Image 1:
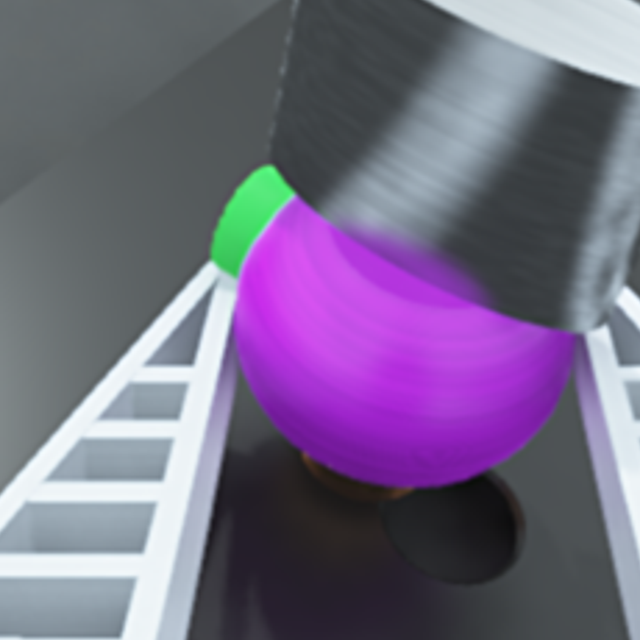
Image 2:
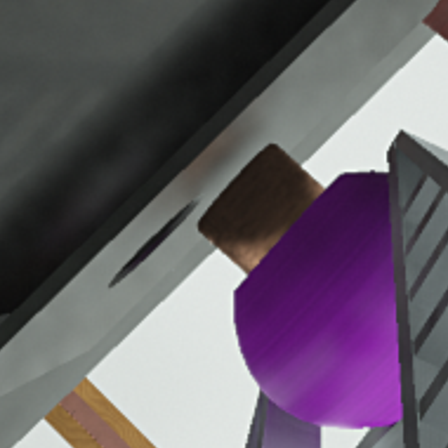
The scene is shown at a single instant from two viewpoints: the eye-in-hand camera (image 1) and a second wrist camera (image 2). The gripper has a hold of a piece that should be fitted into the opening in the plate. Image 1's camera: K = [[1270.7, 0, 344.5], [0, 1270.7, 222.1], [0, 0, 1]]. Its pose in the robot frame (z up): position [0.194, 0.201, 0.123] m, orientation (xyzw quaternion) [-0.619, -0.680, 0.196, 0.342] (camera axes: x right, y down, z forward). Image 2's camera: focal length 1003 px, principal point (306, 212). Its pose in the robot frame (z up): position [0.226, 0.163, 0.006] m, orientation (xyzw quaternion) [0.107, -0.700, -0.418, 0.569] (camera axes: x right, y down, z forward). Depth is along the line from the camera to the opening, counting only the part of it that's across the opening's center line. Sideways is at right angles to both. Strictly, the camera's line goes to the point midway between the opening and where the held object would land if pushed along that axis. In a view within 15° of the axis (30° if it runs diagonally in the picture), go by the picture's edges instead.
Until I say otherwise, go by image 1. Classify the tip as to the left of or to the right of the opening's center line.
Left

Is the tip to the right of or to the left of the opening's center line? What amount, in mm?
13.5 mm left

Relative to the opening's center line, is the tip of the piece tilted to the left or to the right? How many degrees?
3 deg right

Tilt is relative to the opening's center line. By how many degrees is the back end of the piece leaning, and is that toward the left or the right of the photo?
3°, toward the left.

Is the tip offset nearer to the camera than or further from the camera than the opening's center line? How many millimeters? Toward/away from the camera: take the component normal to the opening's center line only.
1.8 mm further

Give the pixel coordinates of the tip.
(364, 447)

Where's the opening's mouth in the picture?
(453, 515)

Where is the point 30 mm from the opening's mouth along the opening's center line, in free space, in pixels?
(531, 366)

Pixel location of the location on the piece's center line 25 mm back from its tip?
(406, 314)

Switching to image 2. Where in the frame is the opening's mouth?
(155, 241)

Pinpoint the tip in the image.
(234, 184)

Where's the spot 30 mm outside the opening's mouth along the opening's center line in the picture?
(305, 391)

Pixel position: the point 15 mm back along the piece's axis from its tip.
(312, 254)

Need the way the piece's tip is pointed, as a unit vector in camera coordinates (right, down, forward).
[-0.74, -0.67, 0.00]

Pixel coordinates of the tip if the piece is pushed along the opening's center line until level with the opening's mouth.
(223, 174)

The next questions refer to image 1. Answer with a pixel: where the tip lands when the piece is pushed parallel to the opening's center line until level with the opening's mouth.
(360, 456)
